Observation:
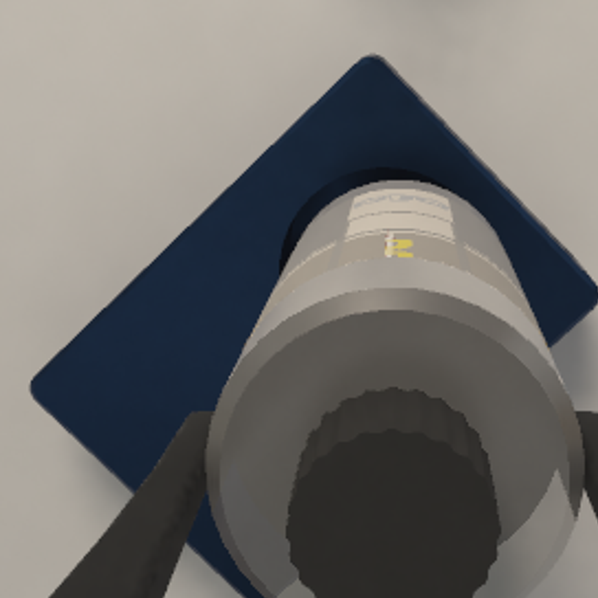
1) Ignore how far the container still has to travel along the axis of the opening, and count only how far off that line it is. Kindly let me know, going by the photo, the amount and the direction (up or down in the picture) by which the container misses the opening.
Up, 1.4 mm
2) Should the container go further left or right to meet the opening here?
left
